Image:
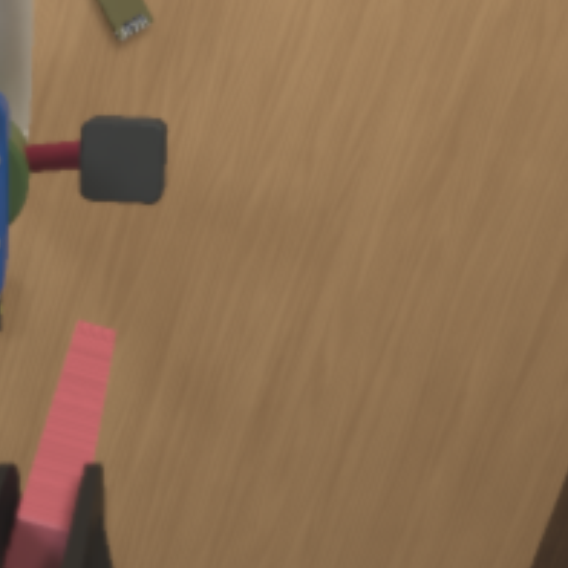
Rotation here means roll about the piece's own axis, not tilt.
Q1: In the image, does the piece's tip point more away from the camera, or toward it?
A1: away
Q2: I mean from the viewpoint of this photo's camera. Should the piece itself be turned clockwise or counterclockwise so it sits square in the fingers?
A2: counterclockwise
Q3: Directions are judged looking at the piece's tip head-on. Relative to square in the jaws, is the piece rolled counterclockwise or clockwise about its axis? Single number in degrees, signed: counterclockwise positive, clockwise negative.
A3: +18
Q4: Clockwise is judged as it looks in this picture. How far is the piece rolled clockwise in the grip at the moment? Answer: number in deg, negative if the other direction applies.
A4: +18
